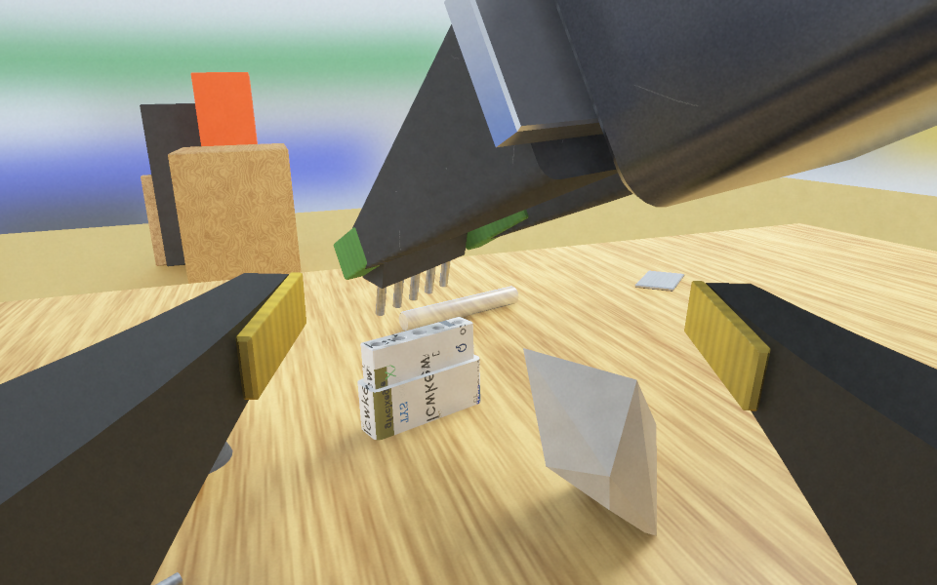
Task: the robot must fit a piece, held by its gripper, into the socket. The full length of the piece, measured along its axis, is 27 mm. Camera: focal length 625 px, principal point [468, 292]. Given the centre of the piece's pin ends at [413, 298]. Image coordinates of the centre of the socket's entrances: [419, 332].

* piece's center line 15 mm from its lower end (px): [417, 260]
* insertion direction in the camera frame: [0.03, 0.96, 0.29]
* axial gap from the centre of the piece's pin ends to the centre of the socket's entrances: 8.9 mm
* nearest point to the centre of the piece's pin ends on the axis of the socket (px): [417, 307]
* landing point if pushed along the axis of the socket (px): [414, 322]
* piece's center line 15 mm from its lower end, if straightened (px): [411, 257]

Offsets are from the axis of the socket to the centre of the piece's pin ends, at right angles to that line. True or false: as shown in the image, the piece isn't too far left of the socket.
False

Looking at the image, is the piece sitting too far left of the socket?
Yes

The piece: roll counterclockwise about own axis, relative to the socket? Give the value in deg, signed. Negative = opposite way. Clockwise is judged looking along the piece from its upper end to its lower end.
14

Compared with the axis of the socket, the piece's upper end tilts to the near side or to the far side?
near side

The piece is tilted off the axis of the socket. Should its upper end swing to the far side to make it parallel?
yes

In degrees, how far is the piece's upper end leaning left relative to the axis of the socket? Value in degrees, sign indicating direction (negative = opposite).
-8

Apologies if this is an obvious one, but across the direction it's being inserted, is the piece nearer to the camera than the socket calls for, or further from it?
further

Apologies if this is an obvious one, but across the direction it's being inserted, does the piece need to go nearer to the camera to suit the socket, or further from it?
nearer

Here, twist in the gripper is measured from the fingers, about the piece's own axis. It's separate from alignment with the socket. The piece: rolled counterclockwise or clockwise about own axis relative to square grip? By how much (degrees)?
counterclockwise, 12°
